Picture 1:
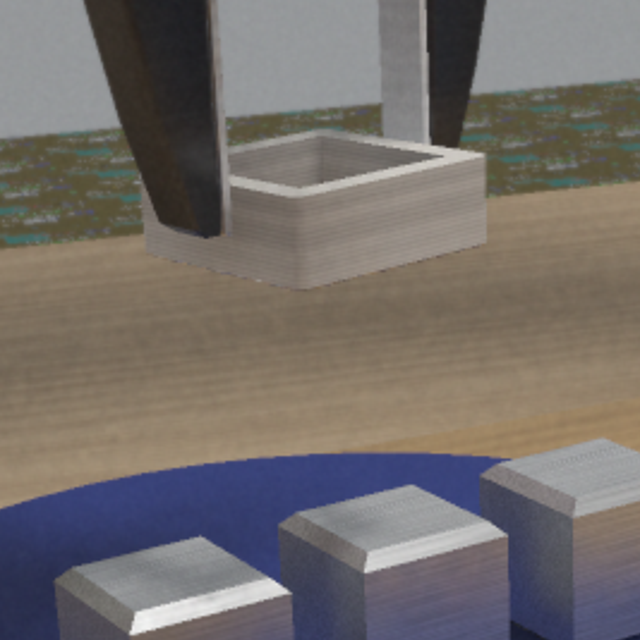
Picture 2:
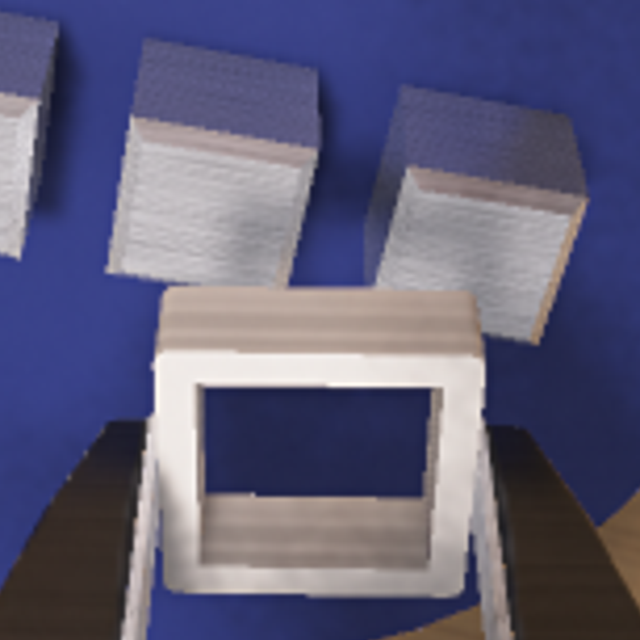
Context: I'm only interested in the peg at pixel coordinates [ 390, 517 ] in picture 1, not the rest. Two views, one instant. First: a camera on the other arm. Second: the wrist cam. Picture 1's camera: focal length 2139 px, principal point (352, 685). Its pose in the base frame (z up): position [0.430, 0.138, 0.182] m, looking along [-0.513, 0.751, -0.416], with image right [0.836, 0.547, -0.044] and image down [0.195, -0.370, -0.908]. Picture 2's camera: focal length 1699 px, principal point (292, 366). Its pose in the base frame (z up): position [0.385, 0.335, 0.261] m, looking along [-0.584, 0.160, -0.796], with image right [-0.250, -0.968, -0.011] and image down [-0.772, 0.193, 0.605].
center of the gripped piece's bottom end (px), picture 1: (315, 249)
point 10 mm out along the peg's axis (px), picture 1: (388, 449)
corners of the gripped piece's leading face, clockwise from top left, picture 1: (141, 254), (327, 211), (492, 243), (301, 293)
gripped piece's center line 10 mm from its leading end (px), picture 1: (311, 170)
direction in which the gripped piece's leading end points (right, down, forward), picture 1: [0.04, 0.91, 0.42]
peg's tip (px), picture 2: (209, 221)
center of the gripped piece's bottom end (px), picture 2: (316, 411)
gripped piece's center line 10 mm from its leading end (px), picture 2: (316, 472)
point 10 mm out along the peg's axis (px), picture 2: (205, 265)
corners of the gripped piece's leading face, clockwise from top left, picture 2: (161, 283), (478, 289), (455, 525), (171, 520)
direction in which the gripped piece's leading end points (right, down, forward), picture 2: [0.01, -0.61, 0.80]
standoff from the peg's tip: 41.1 mm
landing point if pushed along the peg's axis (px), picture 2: (316, 205)
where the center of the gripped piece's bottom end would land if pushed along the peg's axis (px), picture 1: (330, 547)

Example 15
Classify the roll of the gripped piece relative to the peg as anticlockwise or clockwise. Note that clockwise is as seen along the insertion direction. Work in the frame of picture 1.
anticlockwise

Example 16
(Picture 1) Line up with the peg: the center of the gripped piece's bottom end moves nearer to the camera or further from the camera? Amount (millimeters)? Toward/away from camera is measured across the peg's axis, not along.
10.9 mm further

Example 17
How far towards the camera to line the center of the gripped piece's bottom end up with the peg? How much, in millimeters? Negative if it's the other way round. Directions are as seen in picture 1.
-10.9

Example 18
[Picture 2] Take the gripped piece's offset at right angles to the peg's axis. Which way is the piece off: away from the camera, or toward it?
toward

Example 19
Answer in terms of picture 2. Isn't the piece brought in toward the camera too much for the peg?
Yes

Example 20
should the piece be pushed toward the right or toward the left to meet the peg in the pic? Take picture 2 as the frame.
toward the left

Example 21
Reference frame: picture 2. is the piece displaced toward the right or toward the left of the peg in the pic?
toward the right
